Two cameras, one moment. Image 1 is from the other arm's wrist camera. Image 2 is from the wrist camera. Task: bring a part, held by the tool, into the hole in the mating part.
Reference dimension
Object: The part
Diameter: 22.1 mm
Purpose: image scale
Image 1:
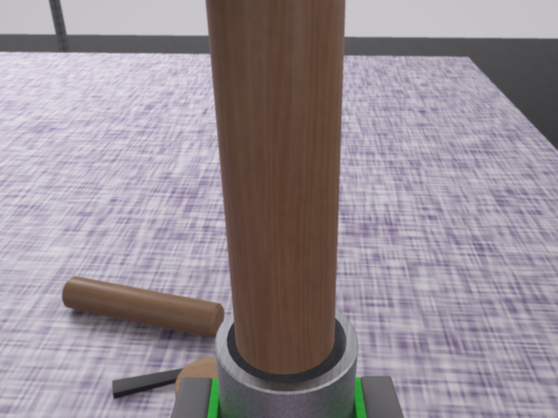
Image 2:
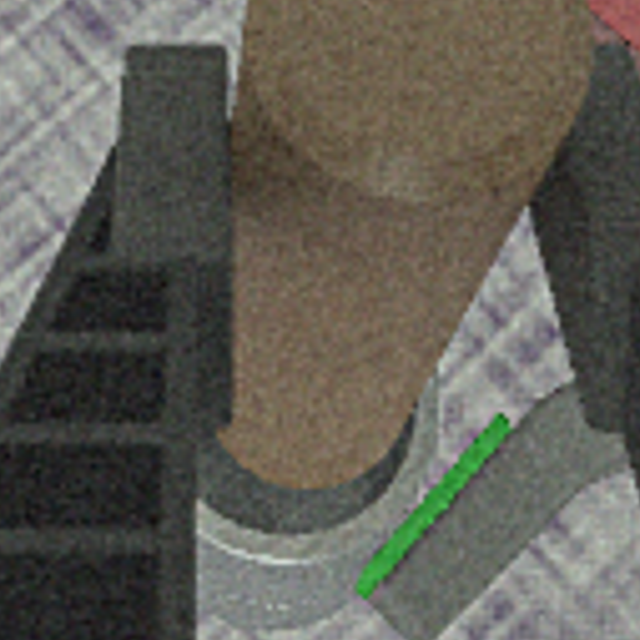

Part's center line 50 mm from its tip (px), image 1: (279, 136)
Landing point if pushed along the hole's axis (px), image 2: (304, 383)
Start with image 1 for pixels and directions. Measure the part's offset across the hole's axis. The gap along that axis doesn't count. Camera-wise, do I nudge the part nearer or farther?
farther
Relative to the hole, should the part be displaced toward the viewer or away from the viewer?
Away from the viewer
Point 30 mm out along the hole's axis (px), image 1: (286, 225)
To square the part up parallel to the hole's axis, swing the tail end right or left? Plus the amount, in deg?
Right, 1 degree
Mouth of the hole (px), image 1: (286, 337)
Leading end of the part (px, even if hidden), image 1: (285, 343)
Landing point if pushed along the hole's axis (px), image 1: (285, 344)
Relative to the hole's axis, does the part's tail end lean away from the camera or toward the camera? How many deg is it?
Toward, 1 degree
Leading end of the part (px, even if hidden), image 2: (304, 382)
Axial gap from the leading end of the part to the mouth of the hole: 0.4 mm
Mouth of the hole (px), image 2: (286, 397)
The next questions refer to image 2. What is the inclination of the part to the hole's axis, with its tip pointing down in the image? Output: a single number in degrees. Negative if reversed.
0
